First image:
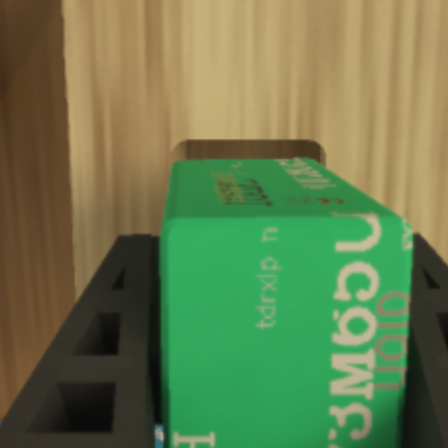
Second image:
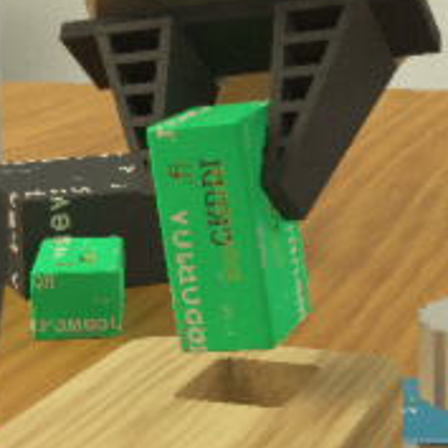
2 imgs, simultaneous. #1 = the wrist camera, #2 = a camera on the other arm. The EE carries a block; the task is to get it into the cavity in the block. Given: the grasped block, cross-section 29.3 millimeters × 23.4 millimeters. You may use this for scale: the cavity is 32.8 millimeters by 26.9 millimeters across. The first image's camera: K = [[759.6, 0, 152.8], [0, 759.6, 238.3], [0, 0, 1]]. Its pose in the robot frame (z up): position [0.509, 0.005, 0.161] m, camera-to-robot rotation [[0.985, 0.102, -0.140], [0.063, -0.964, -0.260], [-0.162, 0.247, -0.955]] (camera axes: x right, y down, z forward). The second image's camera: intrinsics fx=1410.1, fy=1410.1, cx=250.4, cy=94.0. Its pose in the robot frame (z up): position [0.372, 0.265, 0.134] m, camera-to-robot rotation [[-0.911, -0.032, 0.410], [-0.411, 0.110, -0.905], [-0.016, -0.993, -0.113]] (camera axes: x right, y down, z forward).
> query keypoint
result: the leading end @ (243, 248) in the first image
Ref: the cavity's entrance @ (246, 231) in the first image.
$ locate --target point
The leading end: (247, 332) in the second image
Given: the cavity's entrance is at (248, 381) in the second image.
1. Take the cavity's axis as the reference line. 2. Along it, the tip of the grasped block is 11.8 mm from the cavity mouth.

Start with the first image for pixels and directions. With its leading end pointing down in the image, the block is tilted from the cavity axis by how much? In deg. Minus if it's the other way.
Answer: +2.5
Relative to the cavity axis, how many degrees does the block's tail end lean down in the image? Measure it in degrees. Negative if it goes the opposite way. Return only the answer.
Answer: -2.5
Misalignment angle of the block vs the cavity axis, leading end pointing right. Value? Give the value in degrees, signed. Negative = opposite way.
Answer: -6.9
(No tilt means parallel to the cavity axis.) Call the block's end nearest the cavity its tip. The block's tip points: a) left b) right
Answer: a
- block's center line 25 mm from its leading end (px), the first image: (257, 290)
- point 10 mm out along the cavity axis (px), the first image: (243, 246)
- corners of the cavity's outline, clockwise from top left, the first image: (170, 139), (327, 139), (320, 321), (172, 315)
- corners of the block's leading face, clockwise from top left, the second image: (182, 353), (225, 316), (309, 312), (273, 349)
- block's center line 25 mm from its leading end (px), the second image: (232, 228)
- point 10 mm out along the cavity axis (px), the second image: (248, 339)
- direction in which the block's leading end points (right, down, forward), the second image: [0.14, 0.98, 0.11]
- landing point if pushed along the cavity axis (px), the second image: (248, 381)
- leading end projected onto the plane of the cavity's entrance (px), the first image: (246, 231)
